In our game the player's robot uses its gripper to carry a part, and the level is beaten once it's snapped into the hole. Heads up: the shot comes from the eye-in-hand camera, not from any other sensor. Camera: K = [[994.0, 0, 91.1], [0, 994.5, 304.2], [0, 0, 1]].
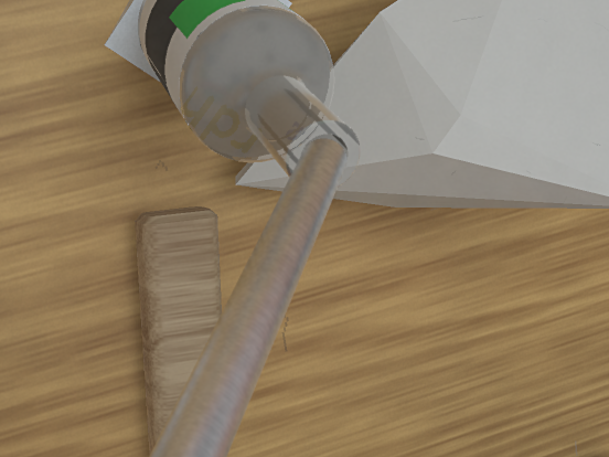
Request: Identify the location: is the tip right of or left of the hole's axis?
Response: Left
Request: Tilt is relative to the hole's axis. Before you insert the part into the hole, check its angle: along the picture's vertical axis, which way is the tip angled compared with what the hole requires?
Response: Up
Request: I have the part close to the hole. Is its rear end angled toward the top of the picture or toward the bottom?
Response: Bottom
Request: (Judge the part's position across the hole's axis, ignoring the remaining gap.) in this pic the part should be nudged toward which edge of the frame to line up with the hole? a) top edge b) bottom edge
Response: b
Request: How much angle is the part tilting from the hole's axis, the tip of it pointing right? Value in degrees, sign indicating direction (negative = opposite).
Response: 28
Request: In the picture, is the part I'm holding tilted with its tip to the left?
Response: No
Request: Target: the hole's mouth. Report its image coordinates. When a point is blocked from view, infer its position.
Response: (323, 157)
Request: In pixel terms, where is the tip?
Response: (324, 159)
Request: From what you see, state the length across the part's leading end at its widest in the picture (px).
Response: 46
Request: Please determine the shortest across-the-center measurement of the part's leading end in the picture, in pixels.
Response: 41
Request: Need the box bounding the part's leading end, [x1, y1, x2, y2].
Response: [301, 138, 347, 179]
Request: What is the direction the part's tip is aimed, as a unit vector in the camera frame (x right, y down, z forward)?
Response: [0.37, -0.53, 0.76]
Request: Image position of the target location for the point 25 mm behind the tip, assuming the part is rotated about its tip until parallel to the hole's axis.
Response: (377, 216)
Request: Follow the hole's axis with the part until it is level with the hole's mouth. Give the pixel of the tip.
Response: (302, 136)
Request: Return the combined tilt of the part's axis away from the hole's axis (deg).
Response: 29
